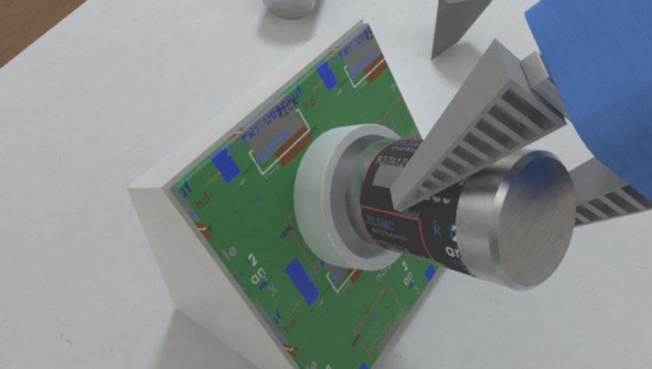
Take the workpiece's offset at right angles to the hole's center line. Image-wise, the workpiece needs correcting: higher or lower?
Lower
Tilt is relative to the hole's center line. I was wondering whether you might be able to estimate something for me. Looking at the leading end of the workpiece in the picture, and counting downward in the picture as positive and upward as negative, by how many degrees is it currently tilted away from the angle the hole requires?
-8°
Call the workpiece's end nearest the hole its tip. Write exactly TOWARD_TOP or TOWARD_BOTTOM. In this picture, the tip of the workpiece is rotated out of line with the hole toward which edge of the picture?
TOWARD_TOP
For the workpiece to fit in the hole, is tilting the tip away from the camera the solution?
No
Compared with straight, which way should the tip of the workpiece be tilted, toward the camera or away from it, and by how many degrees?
Toward the camera, 6°
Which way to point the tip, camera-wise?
Toward the camera.
